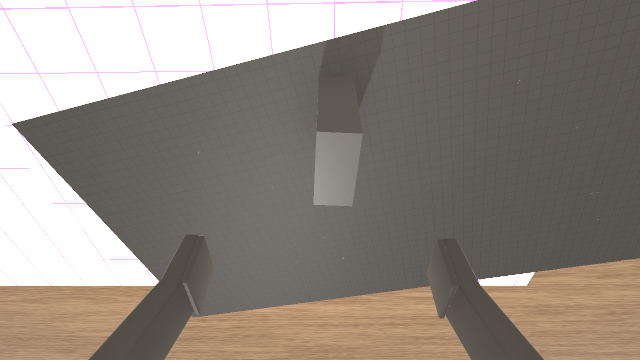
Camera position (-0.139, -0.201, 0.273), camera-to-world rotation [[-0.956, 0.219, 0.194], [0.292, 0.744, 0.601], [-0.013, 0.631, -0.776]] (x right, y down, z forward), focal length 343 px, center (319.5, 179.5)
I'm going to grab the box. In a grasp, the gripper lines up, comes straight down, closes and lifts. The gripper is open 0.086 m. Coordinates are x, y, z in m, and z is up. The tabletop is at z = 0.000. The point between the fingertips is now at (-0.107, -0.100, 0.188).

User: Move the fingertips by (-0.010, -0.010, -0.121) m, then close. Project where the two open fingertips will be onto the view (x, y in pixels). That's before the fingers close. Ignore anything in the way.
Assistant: (266, 89) and (400, 91)

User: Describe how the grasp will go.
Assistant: The fingers miss it, and close on air.
